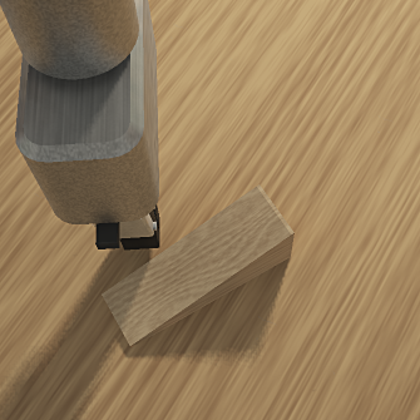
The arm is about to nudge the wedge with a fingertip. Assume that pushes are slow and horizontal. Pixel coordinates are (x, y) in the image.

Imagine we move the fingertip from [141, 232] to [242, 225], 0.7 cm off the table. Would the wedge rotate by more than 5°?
Yes
